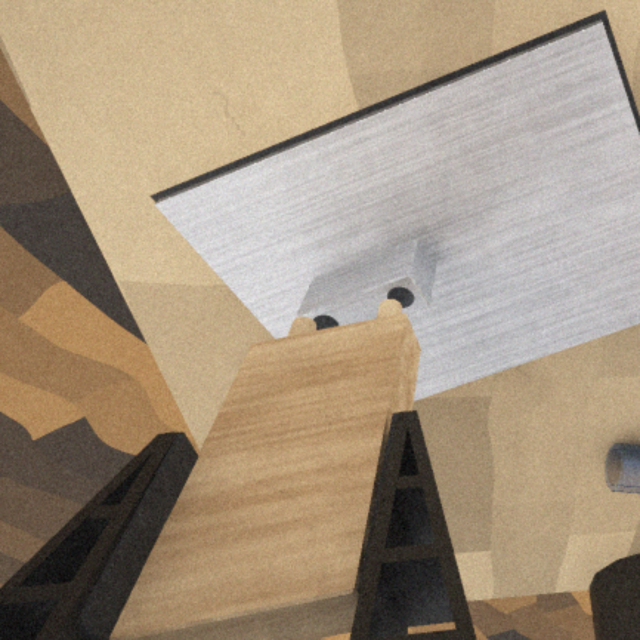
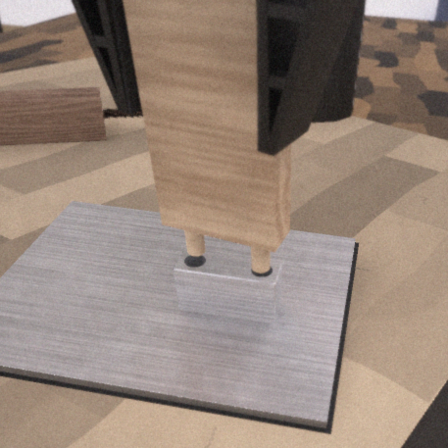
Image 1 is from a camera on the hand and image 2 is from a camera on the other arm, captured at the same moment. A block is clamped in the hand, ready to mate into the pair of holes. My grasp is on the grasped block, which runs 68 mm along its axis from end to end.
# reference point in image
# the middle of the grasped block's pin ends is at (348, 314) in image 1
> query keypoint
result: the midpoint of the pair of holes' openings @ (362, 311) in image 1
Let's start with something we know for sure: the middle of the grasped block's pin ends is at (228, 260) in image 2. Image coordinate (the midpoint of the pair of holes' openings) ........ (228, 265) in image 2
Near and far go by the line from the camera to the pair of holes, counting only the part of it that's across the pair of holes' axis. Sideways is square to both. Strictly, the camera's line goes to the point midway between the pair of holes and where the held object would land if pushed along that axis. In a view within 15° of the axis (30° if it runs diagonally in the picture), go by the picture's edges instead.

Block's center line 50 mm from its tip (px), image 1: (287, 512)
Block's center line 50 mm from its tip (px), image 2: (212, 67)
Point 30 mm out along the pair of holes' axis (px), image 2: (222, 167)
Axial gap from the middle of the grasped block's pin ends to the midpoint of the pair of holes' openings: 4.1 mm
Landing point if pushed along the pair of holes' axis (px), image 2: (228, 272)
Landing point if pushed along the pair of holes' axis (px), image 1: (352, 303)
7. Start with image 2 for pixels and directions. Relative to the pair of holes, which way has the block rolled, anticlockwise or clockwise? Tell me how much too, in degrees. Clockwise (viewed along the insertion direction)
Clockwise, 11.1°
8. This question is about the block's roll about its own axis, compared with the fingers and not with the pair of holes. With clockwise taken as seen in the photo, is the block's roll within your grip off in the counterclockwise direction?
Yes
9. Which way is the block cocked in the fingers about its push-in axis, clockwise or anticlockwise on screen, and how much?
anticlockwise, 7.9°
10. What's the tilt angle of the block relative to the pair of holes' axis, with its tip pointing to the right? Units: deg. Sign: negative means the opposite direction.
1.2
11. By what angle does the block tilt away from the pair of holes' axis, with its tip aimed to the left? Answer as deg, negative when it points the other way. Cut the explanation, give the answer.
-1.2
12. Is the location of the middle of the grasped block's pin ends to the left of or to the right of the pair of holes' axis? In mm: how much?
Right, 0.1 mm
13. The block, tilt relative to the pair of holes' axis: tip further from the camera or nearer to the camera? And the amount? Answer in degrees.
Nearer, 0.8°
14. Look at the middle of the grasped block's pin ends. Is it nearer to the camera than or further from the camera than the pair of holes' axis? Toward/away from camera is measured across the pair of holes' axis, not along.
Nearer
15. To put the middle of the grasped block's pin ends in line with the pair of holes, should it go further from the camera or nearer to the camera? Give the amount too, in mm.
Further, 3.0 mm
